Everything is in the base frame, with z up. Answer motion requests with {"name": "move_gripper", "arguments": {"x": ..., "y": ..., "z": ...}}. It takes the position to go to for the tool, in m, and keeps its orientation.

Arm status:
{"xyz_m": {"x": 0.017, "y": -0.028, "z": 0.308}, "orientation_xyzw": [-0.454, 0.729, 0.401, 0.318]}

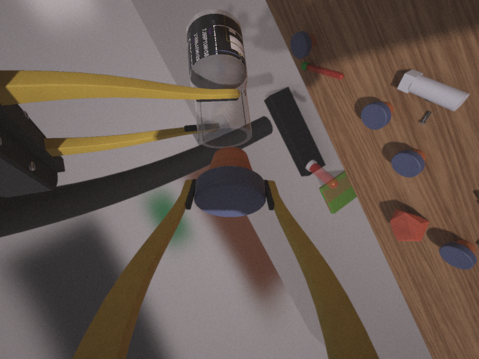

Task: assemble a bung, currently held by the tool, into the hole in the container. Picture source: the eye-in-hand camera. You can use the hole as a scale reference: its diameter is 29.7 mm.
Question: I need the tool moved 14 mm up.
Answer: {"name": "move_gripper", "arguments": {"x": 0.017, "y": -0.028, "z": 0.322}}
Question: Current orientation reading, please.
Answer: [-0.454, 0.729, 0.401, 0.318]
